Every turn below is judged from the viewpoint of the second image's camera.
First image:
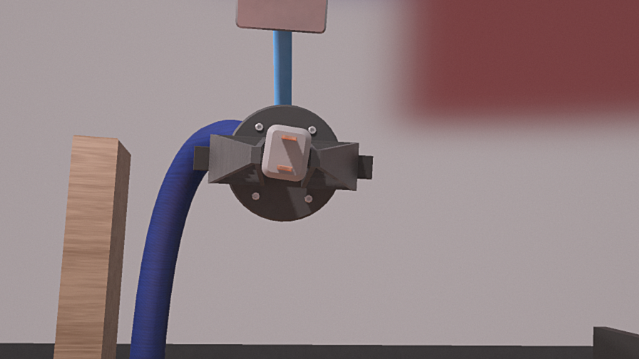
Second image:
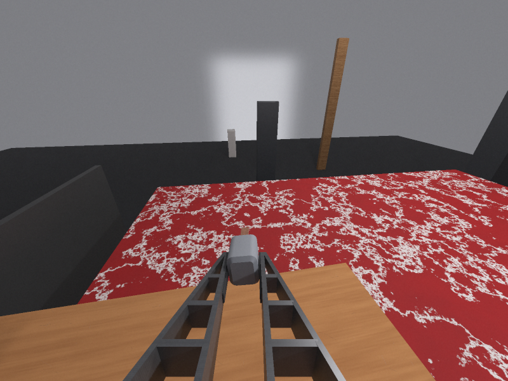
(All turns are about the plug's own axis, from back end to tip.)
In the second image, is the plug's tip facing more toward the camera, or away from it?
away
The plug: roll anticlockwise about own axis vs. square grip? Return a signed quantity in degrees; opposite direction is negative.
6
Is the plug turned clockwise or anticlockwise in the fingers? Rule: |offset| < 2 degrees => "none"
anticlockwise
